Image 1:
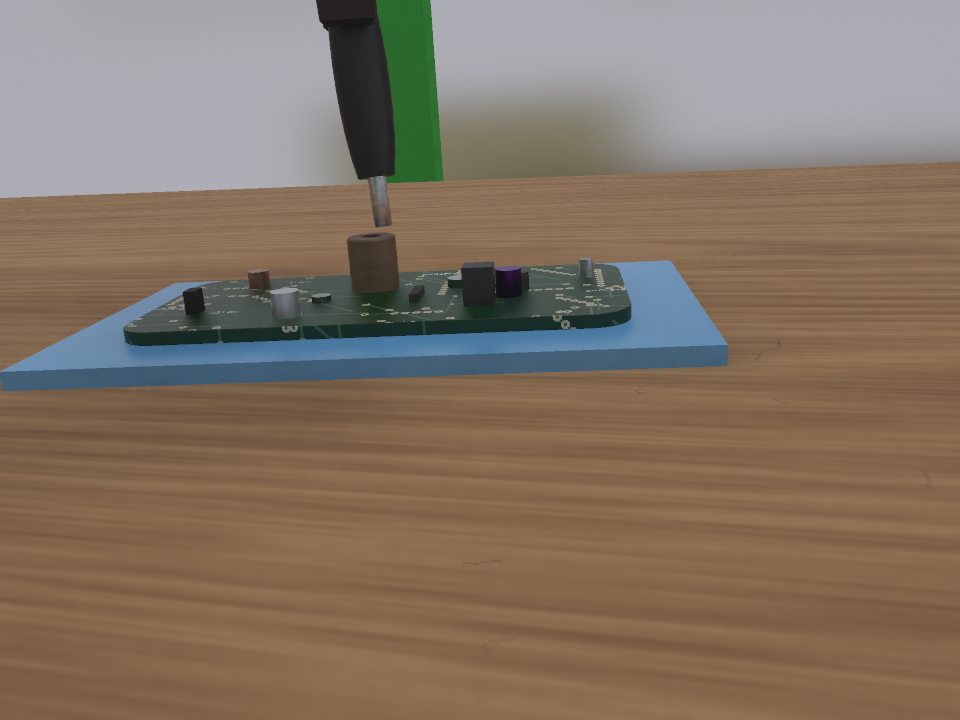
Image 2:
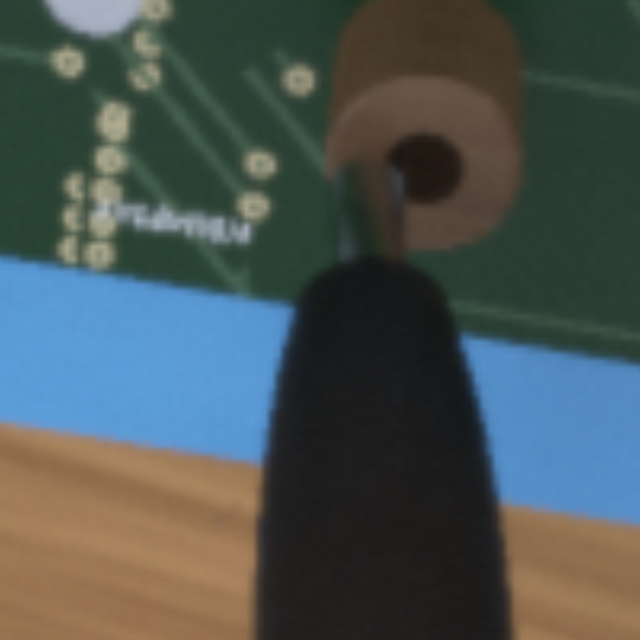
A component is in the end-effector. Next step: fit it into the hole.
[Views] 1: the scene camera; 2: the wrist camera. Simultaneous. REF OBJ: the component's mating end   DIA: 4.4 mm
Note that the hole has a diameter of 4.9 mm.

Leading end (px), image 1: x=383, y=226
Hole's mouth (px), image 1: x=370, y=236
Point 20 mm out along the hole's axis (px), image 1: x=362, y=152
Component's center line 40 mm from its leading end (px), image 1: x=358, y=58
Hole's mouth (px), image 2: x=423, y=168
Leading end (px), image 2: x=366, y=185
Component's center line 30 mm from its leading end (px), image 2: x=380, y=549
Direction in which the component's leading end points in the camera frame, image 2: [-0.05, -0.75, 0.66]
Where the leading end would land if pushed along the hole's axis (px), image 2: x=368, y=167
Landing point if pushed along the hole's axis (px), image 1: x=384, y=235
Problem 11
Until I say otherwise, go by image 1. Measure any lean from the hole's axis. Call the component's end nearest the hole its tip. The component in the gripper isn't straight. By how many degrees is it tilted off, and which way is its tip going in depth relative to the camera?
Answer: 8°, tip toward the camera
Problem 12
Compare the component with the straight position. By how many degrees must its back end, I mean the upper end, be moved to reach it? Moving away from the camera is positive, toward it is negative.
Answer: -8°
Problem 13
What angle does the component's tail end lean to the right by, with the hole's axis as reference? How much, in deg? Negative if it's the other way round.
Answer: -3
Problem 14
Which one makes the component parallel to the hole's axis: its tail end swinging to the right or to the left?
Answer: Right
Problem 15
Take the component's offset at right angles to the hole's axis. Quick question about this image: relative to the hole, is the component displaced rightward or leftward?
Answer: It's displaced rightward.
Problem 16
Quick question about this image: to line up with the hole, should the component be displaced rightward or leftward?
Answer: It should be displaced leftward.
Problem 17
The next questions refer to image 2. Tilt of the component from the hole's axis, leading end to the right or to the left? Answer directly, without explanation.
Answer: Left
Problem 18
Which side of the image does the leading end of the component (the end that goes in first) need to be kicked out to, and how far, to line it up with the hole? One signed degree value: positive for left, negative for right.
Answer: -4°
